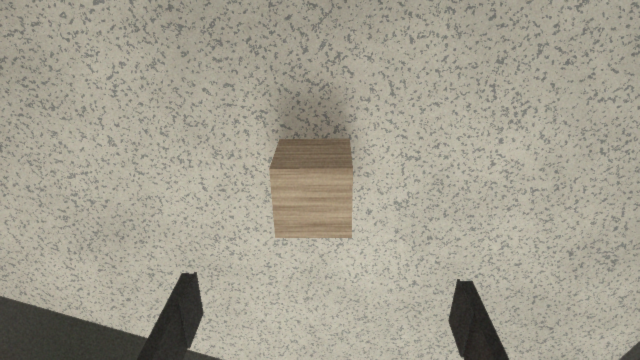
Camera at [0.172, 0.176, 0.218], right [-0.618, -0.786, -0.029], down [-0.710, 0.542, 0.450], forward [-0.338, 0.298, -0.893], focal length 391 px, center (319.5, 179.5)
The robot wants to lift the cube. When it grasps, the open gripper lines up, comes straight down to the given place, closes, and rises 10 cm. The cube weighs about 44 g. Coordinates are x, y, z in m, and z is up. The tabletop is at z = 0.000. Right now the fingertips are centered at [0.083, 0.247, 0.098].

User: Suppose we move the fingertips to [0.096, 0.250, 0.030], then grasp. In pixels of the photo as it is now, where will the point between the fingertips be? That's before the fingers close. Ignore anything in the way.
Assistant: [309, 197]

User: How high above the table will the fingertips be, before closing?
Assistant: 0.030 m

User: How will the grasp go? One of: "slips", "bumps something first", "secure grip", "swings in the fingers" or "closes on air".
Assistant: secure grip
